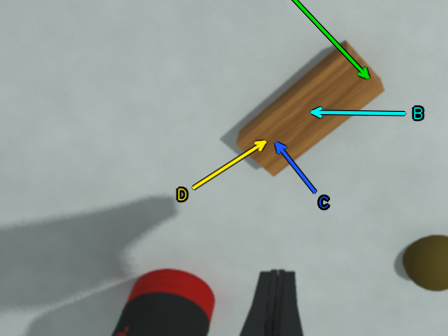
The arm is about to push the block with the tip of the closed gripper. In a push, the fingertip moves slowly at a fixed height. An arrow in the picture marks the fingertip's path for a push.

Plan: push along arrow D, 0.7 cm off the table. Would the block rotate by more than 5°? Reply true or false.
false

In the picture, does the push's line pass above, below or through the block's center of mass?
Through it

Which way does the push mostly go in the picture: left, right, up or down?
right
